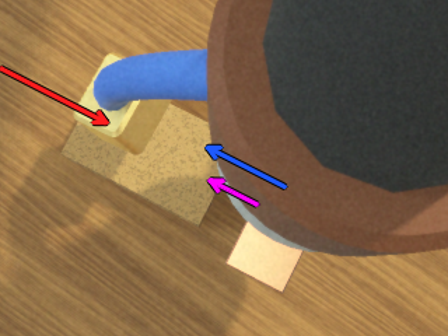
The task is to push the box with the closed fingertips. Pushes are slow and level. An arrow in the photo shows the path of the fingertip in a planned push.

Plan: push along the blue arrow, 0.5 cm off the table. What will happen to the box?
It slides, and turns counterclockwise by about 5° (seen from above).

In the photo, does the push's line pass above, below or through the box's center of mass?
Above it

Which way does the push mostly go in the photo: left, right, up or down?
left

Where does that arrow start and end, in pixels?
From [284, 186] to [207, 147]
